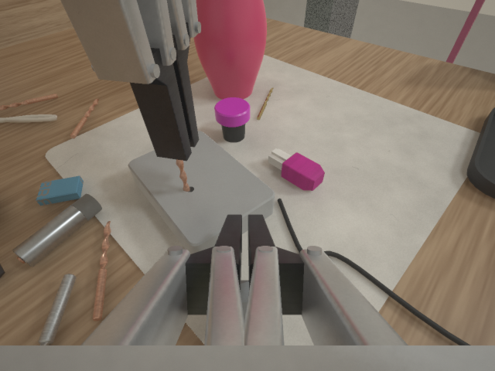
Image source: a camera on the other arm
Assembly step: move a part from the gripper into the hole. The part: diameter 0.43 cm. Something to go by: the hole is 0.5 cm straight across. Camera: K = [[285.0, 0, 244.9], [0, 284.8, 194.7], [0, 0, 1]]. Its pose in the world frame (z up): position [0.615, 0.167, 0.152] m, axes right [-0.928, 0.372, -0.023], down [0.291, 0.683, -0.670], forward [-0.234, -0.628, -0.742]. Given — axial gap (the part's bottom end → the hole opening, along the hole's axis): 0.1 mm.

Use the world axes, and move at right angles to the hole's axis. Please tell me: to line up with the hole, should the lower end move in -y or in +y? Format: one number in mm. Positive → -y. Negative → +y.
0.1
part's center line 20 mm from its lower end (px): [180, 166]
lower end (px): [186, 190]

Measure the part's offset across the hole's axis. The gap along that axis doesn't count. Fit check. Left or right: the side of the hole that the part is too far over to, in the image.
Left

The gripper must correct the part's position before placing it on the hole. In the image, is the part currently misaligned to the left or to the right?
To the left
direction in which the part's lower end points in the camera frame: [0.02, 0.67, 0.74]

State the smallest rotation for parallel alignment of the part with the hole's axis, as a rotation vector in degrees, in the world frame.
[0, 0, 0]
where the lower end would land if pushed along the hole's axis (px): [186, 190]

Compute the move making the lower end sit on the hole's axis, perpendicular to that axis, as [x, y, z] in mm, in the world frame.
[-2.4, -0.1, 0.0]
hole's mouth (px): [190, 189]
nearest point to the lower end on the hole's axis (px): [190, 189]
